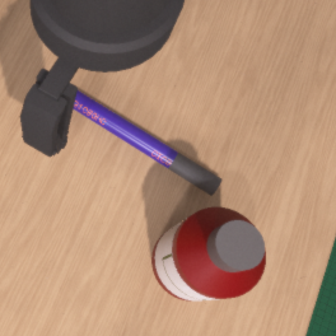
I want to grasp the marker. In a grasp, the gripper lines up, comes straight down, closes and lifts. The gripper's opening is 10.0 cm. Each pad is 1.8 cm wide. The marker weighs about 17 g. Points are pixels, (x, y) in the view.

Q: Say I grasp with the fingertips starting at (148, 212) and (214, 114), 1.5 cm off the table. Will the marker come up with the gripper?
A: No.
